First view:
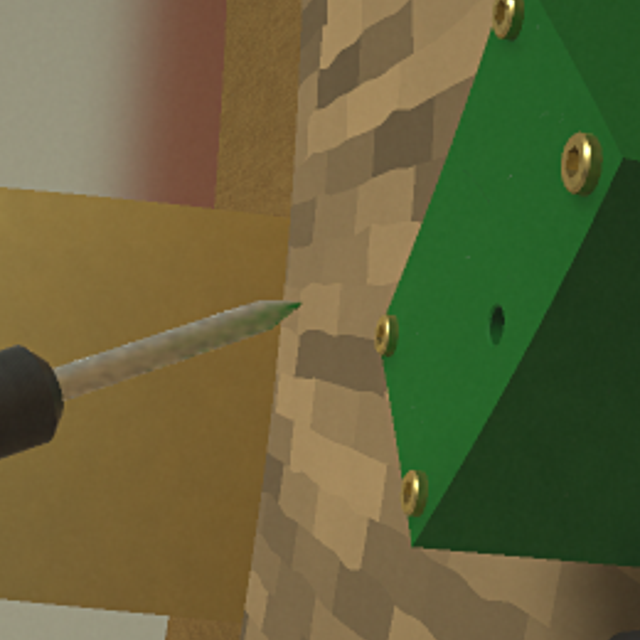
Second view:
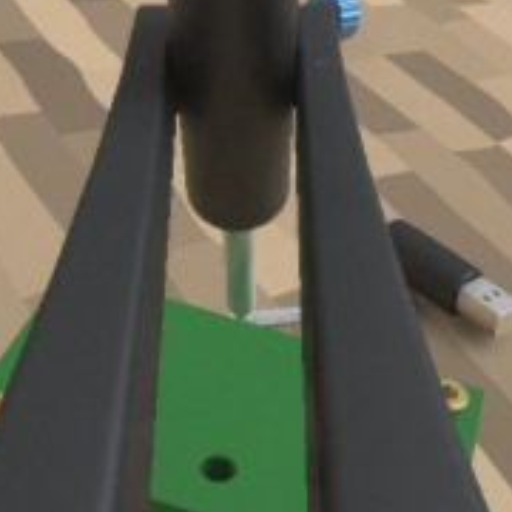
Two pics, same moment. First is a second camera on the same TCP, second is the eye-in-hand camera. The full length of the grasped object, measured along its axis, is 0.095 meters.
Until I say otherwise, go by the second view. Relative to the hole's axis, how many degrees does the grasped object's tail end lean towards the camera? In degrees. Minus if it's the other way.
+31
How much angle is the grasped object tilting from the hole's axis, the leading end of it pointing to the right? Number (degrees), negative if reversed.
+4
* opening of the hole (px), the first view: (495, 325)
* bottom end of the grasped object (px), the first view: (300, 303)
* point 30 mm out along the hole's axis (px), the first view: (270, 296)
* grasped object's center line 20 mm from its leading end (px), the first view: (163, 349)
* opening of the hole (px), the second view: (217, 467)
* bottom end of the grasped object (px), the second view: (241, 318)
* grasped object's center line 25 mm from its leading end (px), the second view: (239, 234)
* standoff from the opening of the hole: 26.2 mm
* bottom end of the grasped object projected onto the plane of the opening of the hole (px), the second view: (215, 469)
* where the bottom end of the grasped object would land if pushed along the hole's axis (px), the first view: (495, 329)
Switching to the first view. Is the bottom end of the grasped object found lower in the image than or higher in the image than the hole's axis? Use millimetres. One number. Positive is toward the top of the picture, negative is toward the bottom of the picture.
-0.4
